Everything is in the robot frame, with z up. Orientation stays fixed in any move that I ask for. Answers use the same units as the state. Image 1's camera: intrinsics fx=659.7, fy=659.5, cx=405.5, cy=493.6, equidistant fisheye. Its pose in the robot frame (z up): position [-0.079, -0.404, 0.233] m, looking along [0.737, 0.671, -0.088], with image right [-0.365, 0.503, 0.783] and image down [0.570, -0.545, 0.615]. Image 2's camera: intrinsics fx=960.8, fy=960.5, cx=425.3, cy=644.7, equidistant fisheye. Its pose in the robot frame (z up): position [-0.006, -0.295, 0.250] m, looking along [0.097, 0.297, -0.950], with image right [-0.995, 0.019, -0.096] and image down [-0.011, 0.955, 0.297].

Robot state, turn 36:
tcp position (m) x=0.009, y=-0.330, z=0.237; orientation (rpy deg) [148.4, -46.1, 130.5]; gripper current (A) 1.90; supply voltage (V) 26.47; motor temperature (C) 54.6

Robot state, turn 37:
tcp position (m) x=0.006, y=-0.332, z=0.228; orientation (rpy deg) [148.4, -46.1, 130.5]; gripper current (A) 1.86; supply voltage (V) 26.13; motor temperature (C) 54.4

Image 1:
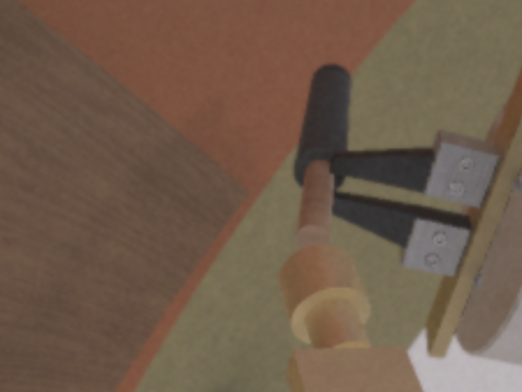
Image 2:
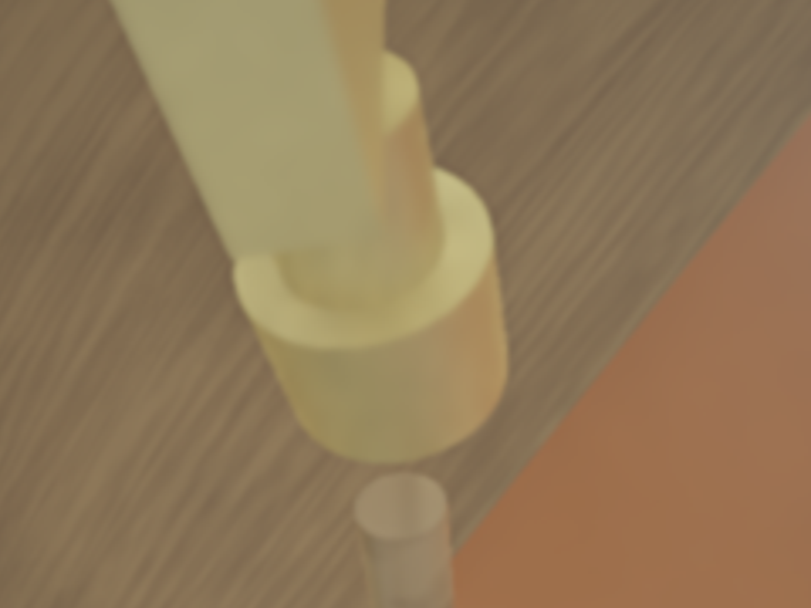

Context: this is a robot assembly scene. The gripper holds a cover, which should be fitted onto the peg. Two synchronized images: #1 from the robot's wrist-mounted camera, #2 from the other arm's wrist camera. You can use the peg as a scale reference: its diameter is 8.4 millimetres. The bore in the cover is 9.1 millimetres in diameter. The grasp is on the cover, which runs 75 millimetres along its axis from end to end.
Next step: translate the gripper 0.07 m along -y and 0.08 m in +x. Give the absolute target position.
x=0.086, y=-0.402, z=0.228
